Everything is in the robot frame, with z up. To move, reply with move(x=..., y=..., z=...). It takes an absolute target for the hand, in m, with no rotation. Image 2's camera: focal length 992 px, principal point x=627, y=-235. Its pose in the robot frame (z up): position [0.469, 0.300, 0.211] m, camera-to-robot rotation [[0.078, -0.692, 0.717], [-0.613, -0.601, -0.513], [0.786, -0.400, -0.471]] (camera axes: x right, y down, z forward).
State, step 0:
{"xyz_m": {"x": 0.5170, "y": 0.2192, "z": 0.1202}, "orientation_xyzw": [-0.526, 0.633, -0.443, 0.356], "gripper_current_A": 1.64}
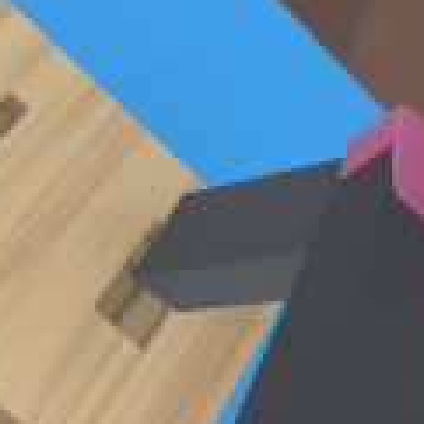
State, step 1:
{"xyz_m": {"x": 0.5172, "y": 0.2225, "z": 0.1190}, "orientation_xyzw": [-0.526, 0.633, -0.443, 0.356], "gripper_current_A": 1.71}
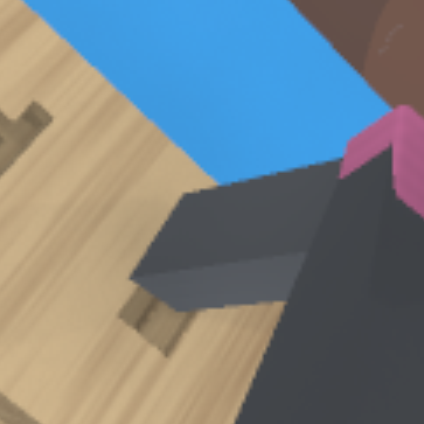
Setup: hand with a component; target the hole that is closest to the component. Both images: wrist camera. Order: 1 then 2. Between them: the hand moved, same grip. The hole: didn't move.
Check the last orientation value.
[-0.526, 0.633, -0.443, 0.356]
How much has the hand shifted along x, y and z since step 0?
{"x": 0.0002, "y": 0.0033, "z": -0.0012}
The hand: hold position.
move(x=0.5172, y=0.2225, z=0.1190)
